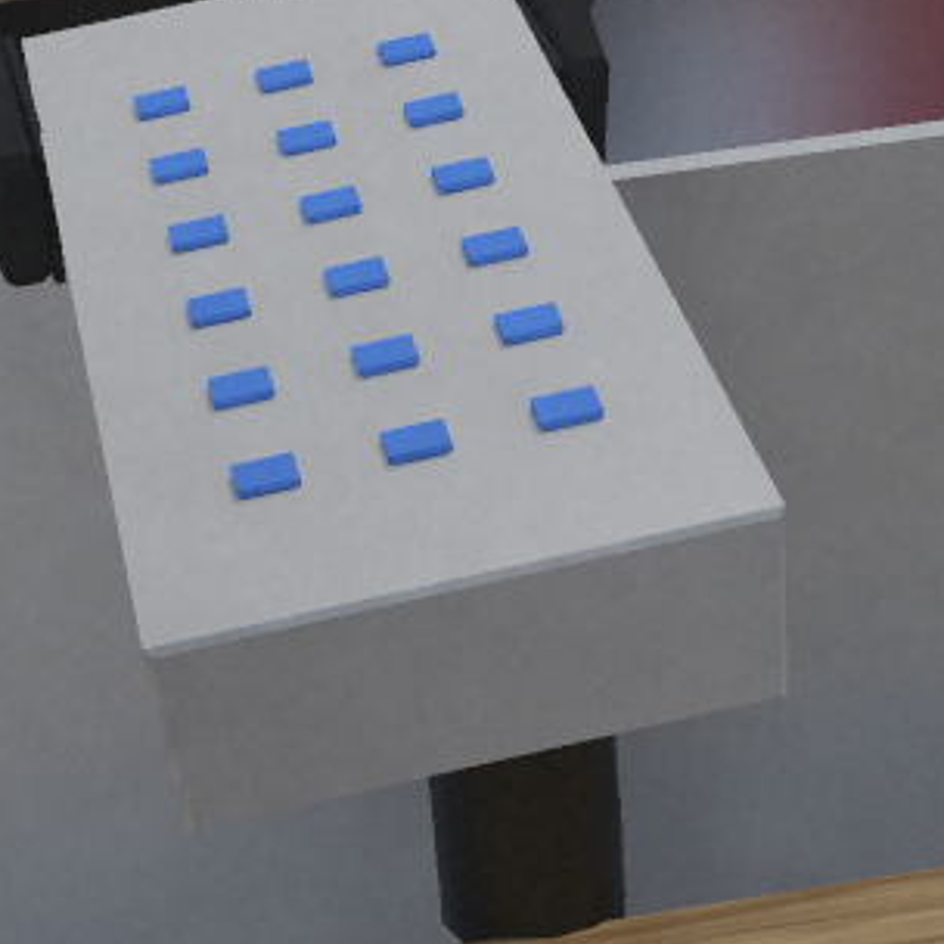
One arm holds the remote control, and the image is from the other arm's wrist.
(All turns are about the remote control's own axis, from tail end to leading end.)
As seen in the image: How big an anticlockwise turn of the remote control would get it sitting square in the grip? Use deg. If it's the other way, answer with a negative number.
-5.2
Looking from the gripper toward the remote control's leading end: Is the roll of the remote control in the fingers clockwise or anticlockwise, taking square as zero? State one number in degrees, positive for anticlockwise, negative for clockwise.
-5.2
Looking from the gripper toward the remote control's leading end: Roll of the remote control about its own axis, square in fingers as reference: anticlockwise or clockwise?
Clockwise
